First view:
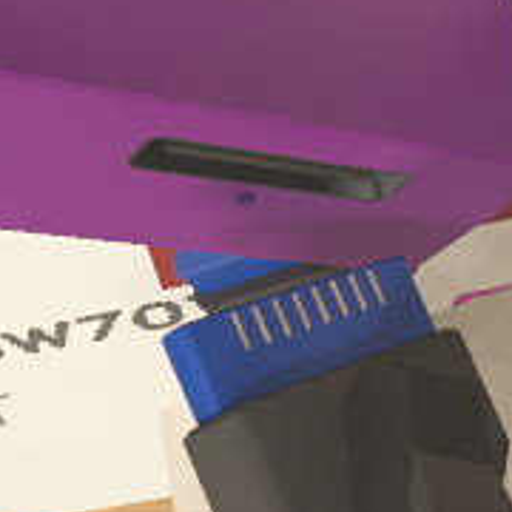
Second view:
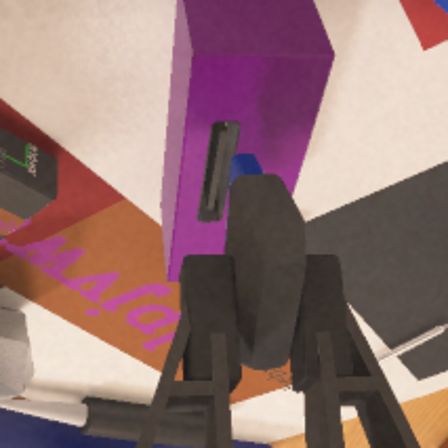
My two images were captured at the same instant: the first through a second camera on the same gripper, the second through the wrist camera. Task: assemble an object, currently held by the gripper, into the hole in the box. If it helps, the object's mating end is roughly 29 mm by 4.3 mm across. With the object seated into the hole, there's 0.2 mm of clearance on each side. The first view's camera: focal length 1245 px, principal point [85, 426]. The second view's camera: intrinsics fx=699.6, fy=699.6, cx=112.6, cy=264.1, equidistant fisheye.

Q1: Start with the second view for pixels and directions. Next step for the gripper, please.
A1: Tilt the object's back end 8 deg left and 18 deg to the far side, pivoting on its leading end. Shift the object 0.002 m left. Then guide it straight in.
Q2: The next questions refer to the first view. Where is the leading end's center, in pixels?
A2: [287, 294]
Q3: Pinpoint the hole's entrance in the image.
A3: [274, 171]
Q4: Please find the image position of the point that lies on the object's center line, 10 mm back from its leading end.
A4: [330, 392]
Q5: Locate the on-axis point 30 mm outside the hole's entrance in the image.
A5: [335, 472]
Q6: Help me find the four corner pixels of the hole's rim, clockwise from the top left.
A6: [151, 137], [410, 177], [379, 200], [127, 165]
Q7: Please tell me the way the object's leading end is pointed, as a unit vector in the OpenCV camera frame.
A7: [-0.39, -0.92, 0.09]
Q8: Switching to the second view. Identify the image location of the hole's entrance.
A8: [217, 175]
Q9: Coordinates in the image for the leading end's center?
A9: [237, 222]
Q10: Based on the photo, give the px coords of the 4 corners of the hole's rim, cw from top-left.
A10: [213, 122], [239, 122], [220, 220], [198, 221]
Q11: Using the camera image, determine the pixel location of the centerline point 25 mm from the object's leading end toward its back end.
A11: [274, 312]
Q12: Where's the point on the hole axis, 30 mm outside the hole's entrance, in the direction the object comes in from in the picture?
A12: [237, 310]
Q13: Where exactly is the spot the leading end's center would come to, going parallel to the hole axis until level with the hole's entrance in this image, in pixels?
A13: [229, 173]
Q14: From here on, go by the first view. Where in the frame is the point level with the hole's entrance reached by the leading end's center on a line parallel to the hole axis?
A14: [265, 184]
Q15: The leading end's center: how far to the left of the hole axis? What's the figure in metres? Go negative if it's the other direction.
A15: +0.001
